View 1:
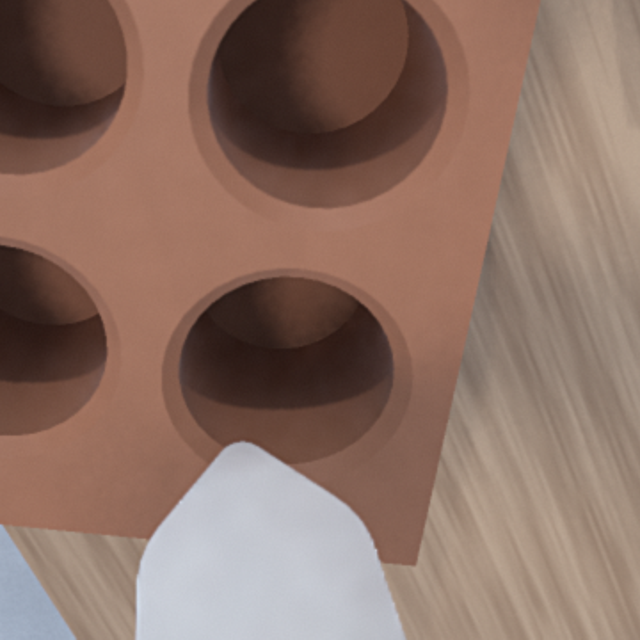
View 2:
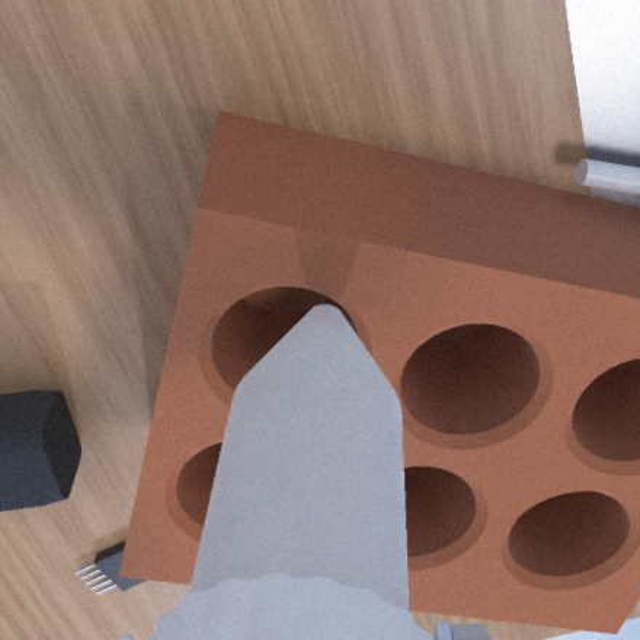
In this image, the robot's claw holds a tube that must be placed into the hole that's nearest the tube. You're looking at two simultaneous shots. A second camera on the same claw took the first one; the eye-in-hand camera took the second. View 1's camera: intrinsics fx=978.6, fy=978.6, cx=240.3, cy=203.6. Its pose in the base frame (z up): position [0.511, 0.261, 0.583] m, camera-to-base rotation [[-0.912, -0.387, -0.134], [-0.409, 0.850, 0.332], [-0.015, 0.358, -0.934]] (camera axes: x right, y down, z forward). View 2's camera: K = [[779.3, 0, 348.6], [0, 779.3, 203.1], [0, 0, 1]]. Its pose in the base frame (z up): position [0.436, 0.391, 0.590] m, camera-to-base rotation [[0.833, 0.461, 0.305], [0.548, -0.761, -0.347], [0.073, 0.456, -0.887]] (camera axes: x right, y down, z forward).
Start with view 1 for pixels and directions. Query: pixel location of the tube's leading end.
x=241, y=464
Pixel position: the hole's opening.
x=286, y=382
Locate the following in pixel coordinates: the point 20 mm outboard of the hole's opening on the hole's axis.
x=292, y=485
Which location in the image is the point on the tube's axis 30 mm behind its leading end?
x=267, y=637
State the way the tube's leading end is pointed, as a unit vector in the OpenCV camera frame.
[-0.08, -0.29, 0.95]
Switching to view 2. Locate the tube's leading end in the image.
x=325, y=318
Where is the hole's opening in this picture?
x=285, y=355
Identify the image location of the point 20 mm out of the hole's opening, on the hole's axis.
x=285, y=437
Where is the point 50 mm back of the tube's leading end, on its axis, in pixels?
x=300, y=593
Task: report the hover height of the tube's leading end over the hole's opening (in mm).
2 mm
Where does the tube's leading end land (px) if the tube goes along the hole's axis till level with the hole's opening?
x=324, y=311
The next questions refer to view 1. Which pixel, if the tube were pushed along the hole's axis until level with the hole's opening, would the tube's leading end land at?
x=241, y=453
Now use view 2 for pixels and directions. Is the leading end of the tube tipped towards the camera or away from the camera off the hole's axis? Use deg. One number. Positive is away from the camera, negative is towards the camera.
-3
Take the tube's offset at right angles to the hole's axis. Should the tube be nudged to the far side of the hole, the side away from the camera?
Yes
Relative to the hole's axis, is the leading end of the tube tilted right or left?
right
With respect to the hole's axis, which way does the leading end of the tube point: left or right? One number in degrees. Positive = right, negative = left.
6
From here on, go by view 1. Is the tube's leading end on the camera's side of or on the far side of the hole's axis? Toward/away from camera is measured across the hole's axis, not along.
far side
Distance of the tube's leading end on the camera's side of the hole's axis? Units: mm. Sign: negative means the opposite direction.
-10
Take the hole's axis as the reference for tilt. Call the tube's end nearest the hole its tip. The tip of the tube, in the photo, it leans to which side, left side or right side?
left
